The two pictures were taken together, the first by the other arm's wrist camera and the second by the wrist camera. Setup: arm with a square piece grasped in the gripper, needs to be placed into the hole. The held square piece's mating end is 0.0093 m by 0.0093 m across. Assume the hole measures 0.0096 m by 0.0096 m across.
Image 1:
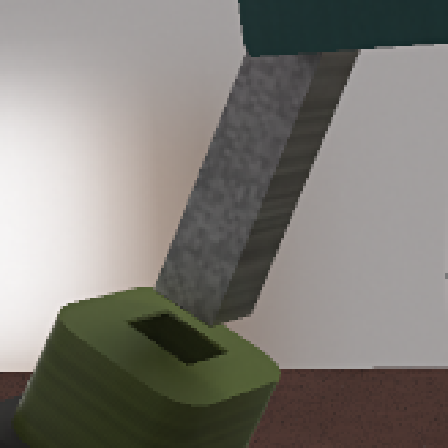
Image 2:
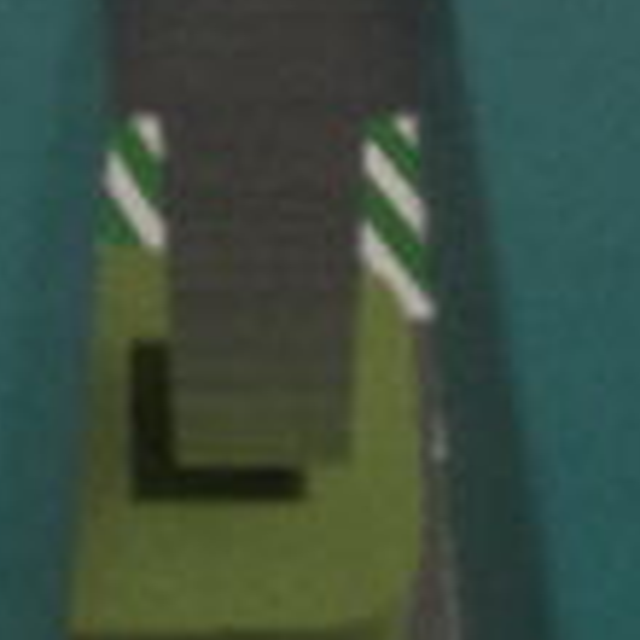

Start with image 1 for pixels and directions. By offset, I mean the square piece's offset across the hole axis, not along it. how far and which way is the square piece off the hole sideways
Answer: 1.1 mm right
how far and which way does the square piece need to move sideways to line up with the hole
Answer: 1.1 mm left
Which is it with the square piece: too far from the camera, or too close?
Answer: Too far from the camera, 2.2 mm.
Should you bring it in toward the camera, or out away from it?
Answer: In toward the camera
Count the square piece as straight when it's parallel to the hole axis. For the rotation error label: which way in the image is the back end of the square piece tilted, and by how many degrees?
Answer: Left, 3°
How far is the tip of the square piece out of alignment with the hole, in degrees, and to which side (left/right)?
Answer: 3 degrees, right
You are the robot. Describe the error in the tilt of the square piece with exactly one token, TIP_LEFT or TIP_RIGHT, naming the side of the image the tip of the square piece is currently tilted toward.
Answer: TIP_RIGHT
